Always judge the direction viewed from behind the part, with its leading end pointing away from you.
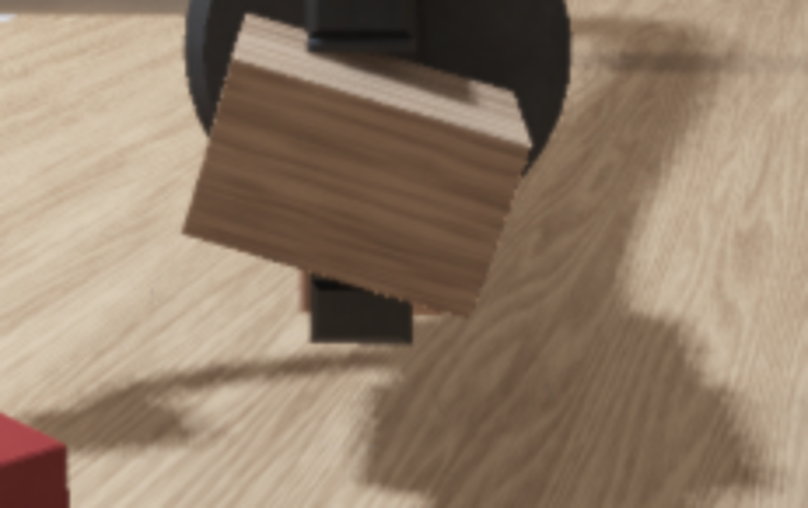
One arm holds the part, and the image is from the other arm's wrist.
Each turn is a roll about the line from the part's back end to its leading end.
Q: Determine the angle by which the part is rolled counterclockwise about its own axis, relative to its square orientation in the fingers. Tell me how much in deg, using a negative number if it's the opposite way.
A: +17
